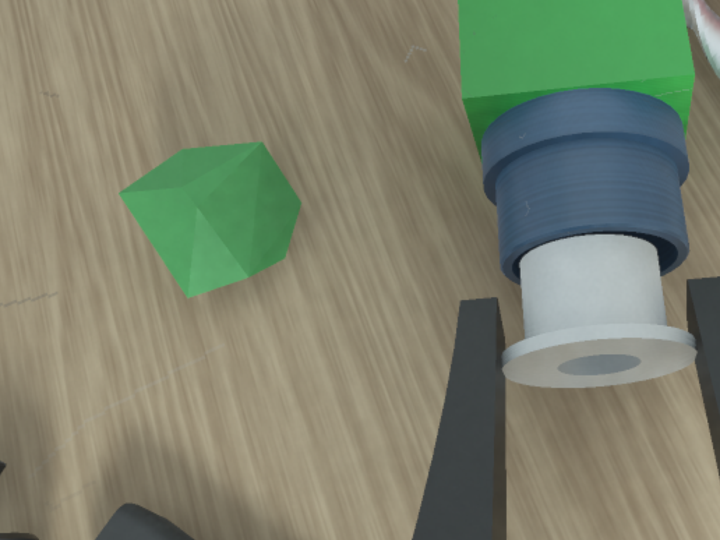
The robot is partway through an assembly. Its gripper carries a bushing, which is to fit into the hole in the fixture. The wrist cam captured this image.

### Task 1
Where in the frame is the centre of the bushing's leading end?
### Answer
x=588, y=260

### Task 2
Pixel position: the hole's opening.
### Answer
x=594, y=263

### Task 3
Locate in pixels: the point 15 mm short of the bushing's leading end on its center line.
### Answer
x=598, y=355

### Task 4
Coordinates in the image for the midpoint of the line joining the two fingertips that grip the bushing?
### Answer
x=593, y=309

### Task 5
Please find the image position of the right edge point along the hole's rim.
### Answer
x=678, y=254

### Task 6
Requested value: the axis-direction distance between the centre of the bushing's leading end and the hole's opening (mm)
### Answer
0.2 mm

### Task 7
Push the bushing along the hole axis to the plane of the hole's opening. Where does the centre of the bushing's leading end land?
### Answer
x=588, y=259

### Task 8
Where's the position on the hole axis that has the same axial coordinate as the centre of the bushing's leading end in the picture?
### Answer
x=594, y=264

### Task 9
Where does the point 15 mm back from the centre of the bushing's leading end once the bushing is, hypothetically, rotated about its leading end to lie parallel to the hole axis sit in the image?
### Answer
x=598, y=355

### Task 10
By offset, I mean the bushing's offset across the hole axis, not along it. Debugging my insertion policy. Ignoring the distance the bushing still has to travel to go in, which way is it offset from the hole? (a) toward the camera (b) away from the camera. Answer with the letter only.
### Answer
a
